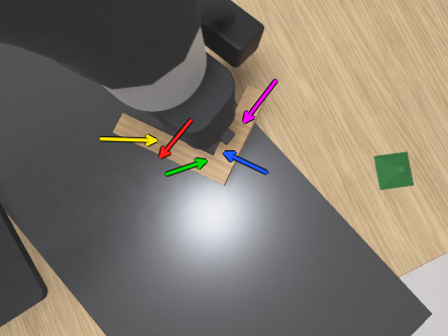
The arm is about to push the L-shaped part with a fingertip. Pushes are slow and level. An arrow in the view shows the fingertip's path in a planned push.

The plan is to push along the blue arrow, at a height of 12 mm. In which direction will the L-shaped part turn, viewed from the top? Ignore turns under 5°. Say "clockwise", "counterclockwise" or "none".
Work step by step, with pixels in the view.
The push goes from (266, 172) to (225, 153).
In the view, it goes mostly left.
The center of mass is at (201, 141).
The push's line passes through the center of mass.
Pushing left, through the center of mass, slides it with almost no turn.
Answer: none
